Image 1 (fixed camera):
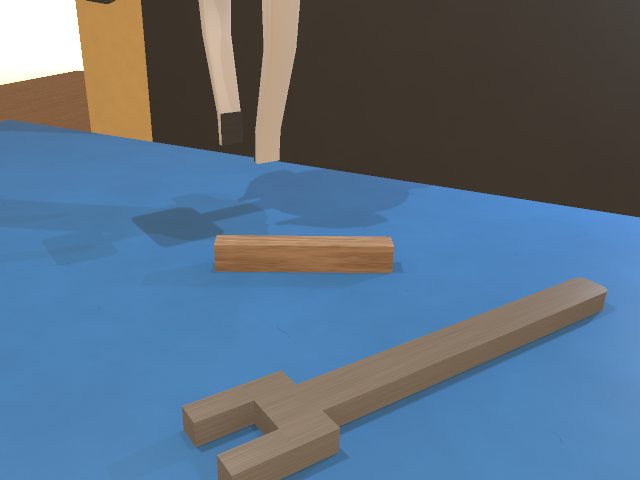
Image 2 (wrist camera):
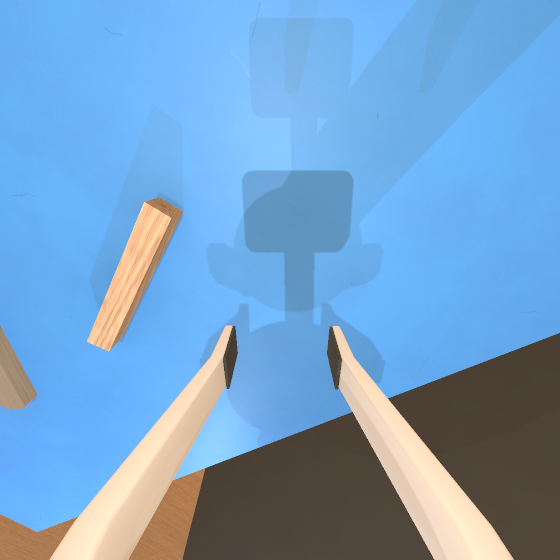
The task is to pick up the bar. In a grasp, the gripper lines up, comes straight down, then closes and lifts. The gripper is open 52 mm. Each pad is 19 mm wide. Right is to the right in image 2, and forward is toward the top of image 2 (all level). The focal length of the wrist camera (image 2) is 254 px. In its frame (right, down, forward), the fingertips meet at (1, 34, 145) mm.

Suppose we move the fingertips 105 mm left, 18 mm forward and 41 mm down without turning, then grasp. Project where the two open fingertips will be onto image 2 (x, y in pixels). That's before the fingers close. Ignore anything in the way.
(92, 279) and (167, 280)

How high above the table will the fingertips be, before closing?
13 mm

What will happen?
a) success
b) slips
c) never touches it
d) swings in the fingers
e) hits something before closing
a

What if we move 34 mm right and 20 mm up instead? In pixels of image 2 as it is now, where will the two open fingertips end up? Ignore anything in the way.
(298, 365) and (402, 365)

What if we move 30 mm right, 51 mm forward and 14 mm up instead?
(290, 265) and (411, 265)
